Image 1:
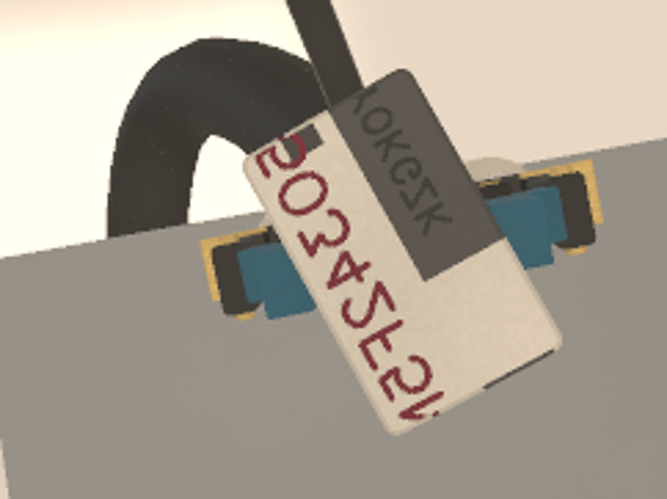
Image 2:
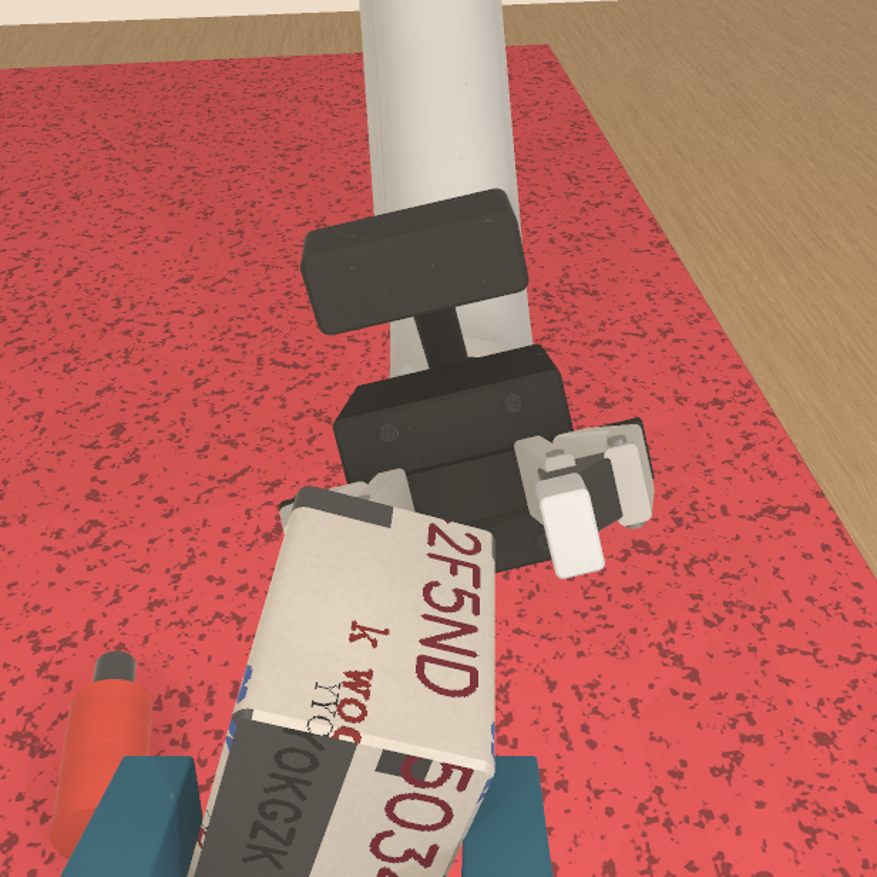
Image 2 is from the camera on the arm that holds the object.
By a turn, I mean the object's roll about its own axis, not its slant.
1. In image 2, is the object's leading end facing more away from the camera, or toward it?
away

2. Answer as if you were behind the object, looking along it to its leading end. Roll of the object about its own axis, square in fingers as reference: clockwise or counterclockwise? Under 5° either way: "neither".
clockwise

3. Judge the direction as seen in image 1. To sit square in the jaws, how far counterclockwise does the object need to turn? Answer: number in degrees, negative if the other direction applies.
-18
